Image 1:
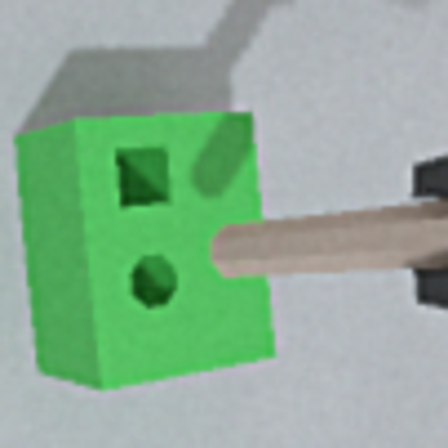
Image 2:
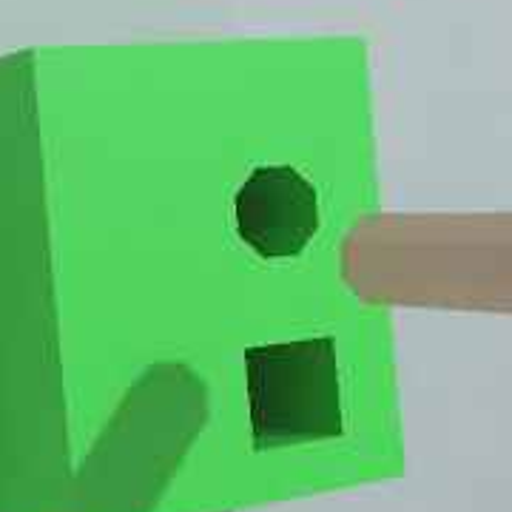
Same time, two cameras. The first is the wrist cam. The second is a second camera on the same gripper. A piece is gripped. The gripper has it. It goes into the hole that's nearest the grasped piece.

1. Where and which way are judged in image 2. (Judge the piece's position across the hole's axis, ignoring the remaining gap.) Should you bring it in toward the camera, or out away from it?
Out away from it
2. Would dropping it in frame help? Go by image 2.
No
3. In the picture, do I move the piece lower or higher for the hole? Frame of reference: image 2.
Move it higher in the picture.
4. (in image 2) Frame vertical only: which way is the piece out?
Toward the bottom
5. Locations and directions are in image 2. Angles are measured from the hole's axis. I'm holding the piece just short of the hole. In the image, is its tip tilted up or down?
Up
